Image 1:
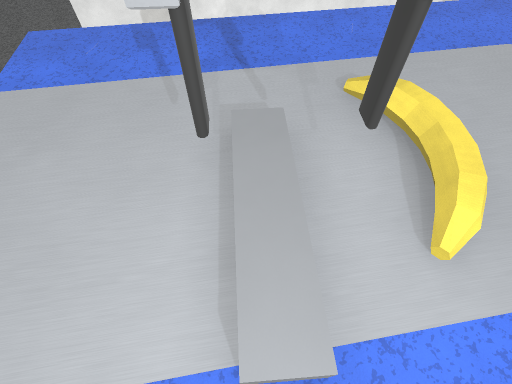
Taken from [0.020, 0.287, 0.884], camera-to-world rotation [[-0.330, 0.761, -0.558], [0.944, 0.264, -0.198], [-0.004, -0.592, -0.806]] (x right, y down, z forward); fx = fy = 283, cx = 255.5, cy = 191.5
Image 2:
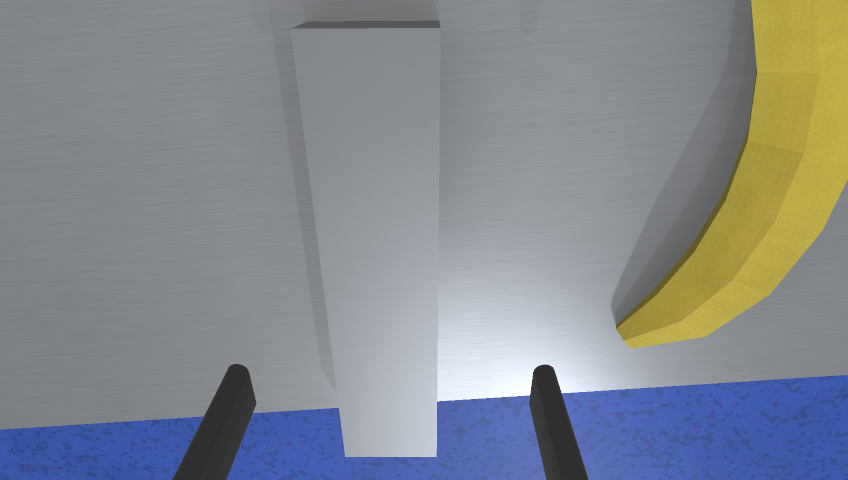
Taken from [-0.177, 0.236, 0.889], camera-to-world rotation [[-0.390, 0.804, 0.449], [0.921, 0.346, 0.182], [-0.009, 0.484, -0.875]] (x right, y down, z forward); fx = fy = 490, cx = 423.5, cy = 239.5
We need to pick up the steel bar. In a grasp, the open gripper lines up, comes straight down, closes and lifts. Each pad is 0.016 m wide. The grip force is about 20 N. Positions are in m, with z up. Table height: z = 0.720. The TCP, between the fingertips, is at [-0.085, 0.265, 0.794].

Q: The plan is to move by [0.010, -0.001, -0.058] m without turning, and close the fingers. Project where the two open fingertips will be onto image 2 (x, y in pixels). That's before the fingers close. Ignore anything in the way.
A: [292, 286] and [485, 286]

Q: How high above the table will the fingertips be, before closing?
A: 0.016 m

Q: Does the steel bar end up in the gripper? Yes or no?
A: Yes
